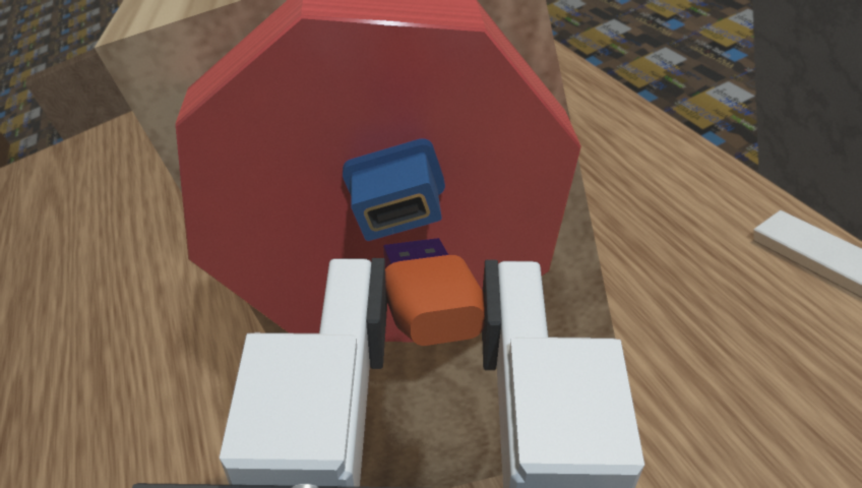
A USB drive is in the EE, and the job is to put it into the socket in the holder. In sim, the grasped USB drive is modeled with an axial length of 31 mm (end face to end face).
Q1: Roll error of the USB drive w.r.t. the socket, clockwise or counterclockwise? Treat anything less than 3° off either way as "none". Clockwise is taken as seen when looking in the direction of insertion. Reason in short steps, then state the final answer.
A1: Across its leading end, its midline runs from (383, 254) to (439, 247)
Matched to the socket, that would run from (385, 261) to (438, 239)
So it's rolled about 16° clockwise
Final answer: clockwise
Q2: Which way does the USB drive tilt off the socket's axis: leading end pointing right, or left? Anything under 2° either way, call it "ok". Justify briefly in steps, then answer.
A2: Leading end at (411, 250)
30 mm back along its center line: (446, 322)
If it were straight, that would be at (422, 354)
The difference has a component of 26.5 px right
At about 5.64 px/mm, that's 26.5 / 5.64 = 4.7 mm
Its rear end leans asin(4.7 / 30) = 9° that way, so its leading end points left
Final answer: left
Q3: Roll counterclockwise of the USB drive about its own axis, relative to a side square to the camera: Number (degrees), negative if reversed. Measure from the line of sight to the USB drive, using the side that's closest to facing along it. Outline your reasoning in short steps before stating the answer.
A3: Across its leading end, its midline runs from (383, 254) to (439, 247)
Square to the camera, that would run from (386, 262) to (437, 238)
So it's rolled about 20° clockwise
Final answer: -20
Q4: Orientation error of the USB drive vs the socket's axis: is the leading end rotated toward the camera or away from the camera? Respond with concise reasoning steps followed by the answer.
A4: If it were straight, the USB drive would be seen about 39° from end-on
It's seen about 28° from end-on
Its rear end leans 39 - 28 = 11° toward the camera, so its leading end points away from the camera
Final answer: away
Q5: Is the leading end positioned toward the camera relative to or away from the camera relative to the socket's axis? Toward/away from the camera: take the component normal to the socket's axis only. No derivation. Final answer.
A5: toward
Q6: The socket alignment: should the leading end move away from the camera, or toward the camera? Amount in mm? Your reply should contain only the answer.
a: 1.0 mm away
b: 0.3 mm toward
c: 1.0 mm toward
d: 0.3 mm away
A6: a
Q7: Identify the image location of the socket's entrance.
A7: (397, 212)
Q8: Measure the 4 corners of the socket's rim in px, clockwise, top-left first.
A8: (366, 211), (420, 195), (427, 213), (373, 229)
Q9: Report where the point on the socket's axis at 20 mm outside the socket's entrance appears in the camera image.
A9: (401, 269)
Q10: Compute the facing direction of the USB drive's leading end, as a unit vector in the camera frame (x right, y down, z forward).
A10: [-0.22, -0.41, 0.89]
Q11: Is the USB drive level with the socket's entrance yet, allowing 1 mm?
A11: no
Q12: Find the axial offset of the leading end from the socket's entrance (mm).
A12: 15.3
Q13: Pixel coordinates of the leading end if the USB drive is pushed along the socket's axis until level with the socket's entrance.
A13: (407, 208)
